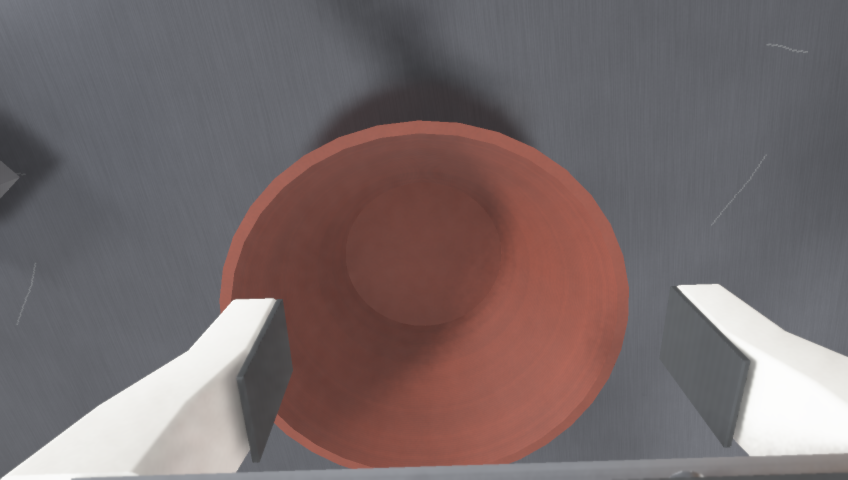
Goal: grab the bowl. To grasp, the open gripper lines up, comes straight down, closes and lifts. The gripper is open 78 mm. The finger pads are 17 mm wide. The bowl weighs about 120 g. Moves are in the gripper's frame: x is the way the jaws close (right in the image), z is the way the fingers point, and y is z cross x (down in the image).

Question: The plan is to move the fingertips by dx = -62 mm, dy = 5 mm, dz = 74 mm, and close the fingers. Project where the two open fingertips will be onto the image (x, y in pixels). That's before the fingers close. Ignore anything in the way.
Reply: (156, 237) and (386, 230)

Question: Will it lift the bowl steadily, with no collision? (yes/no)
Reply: no
